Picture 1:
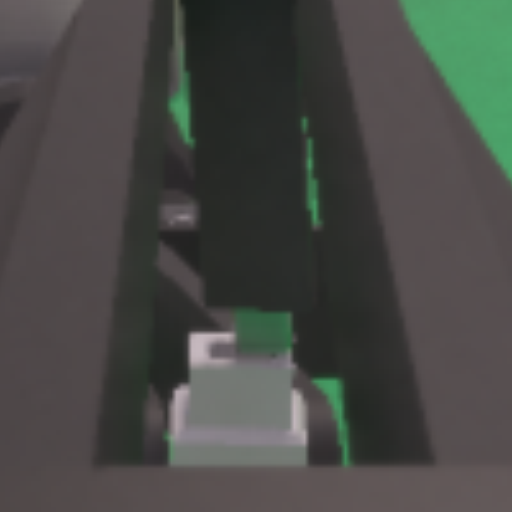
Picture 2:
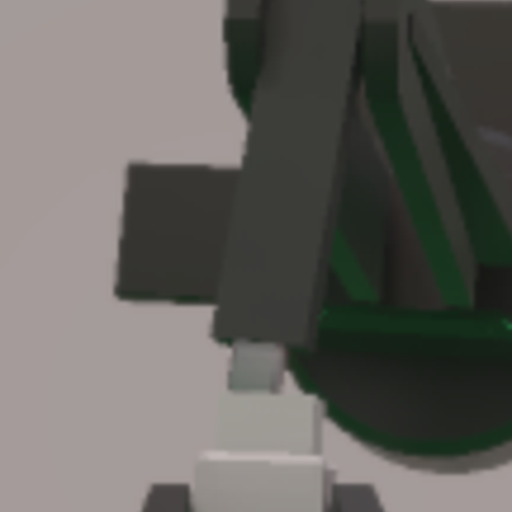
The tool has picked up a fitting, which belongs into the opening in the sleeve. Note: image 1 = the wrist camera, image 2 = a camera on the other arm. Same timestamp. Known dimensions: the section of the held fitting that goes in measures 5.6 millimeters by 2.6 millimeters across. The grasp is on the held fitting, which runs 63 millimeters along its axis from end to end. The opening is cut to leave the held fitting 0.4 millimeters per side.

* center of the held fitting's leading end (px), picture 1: [263, 349]
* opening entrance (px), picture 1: [241, 349]
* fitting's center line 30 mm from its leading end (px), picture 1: [242, 52]
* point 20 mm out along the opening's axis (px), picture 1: [249, 147]
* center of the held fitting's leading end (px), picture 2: [253, 393]
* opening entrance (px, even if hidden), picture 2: [272, 397]
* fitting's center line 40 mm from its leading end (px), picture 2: [318, 27]
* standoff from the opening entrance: 0.4 mm
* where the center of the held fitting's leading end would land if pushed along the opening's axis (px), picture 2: [252, 398]
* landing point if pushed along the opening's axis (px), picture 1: [263, 353]

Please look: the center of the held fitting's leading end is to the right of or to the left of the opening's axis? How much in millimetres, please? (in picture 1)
right, 2.1 mm

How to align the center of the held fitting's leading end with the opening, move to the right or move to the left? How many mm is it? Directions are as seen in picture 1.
left, 2.1 mm

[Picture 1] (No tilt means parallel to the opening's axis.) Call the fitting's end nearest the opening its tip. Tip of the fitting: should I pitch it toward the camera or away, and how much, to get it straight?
Toward, 5°

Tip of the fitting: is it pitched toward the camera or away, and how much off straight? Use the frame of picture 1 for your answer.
Away, 5°

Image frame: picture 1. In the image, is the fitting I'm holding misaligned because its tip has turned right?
Yes

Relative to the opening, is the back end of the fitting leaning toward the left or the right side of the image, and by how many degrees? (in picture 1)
Toward the left side, 6 degrees

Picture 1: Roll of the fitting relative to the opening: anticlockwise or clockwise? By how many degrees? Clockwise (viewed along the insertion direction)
Can't tell exactly from this view: probably between 33 deg clockwise and 8 deg anticlockwise. I'd look again from closer, or from another side.
